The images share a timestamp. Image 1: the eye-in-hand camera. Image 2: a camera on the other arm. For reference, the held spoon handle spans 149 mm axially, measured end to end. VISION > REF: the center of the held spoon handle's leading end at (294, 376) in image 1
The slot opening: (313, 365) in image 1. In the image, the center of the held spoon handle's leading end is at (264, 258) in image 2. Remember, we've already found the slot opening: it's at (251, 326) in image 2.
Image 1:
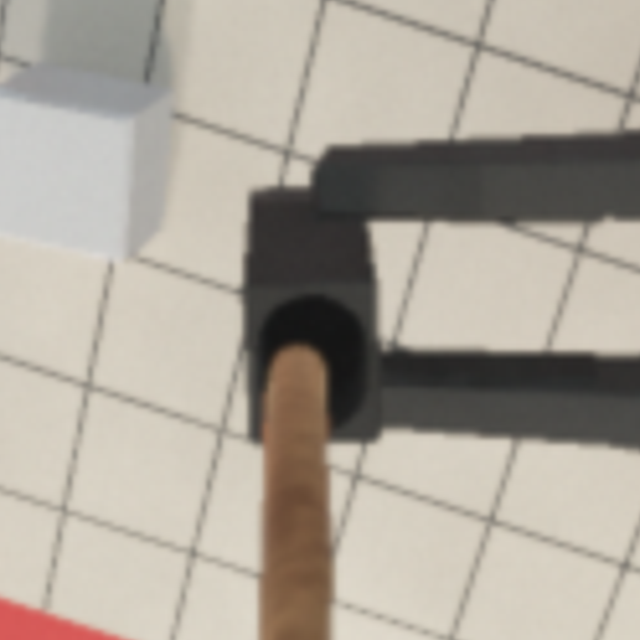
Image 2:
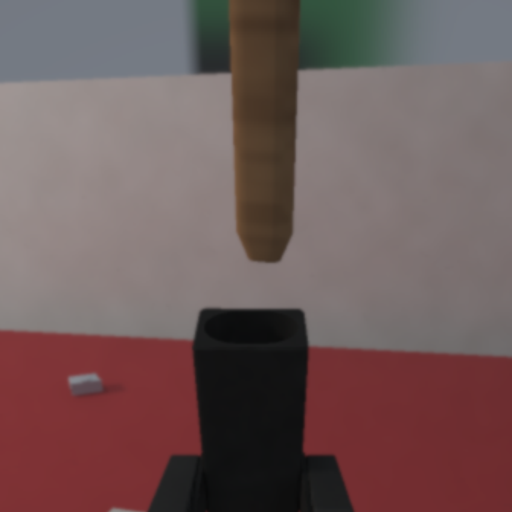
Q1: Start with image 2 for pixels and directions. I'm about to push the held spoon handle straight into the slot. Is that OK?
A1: No. Roll the held spoon handle 15 degrees counterclockwise, as seen from its back end. Then slide it straight in.
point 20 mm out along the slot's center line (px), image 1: (315, 427)
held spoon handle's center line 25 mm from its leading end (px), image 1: (295, 462)
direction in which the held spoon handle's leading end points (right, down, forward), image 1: [-0.05, -0.50, 0.87]
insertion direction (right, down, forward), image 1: [-0.05, -0.50, 0.87]
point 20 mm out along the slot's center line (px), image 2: (249, 193)
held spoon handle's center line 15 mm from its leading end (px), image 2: (264, 148)
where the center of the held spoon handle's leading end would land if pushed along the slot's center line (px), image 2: (264, 321)
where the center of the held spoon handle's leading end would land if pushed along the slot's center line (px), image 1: (294, 346)

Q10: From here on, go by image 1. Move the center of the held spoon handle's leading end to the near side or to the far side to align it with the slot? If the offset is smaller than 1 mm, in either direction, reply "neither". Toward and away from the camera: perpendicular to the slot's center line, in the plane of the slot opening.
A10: far side

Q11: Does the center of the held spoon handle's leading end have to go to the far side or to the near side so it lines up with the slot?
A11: far side
